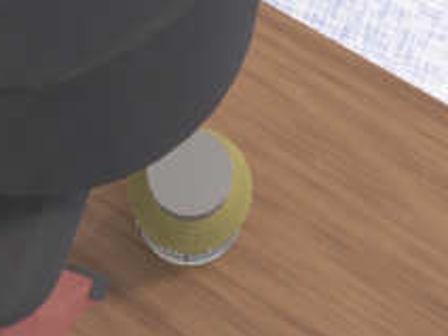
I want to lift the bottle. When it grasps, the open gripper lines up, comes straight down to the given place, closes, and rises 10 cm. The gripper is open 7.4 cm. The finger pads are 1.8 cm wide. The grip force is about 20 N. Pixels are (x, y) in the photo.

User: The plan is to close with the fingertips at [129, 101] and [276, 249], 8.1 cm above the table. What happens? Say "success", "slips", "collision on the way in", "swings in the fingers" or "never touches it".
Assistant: success
